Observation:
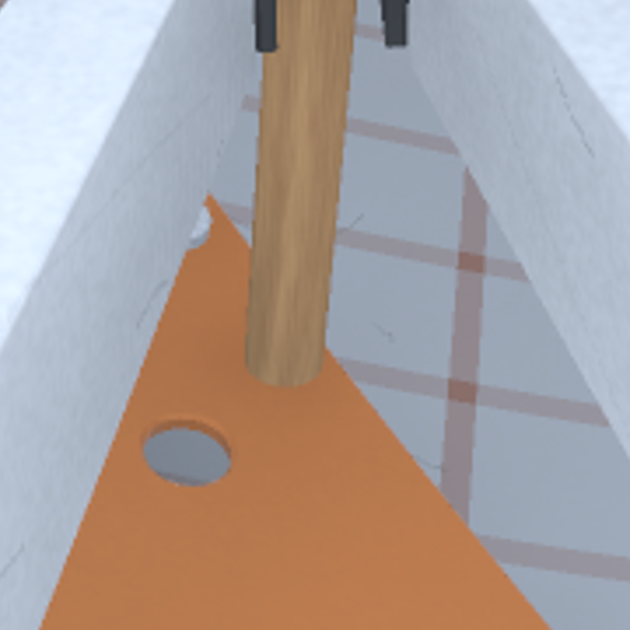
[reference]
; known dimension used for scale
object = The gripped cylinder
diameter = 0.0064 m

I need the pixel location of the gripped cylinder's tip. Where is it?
(283, 360)

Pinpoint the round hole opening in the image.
(188, 448)

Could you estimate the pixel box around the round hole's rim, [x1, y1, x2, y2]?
[144, 416, 232, 482]

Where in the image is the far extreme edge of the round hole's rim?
(196, 417)

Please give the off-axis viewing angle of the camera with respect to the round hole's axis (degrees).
40

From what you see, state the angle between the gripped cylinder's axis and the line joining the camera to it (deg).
46

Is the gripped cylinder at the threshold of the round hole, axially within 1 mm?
Yes

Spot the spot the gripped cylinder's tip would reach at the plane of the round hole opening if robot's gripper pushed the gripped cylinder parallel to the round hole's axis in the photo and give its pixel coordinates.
(282, 364)

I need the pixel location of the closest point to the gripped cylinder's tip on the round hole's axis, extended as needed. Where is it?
(189, 444)

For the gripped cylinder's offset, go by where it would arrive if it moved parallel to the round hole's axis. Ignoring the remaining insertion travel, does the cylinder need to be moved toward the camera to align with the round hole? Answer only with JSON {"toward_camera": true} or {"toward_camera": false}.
{"toward_camera": true}

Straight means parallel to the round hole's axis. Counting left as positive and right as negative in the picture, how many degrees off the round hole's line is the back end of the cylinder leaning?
7°

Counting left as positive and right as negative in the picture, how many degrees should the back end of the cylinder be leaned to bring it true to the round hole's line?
-7°

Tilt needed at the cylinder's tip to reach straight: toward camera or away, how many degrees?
Away, 2°

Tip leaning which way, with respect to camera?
Toward the camera.

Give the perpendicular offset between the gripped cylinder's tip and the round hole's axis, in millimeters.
12.7
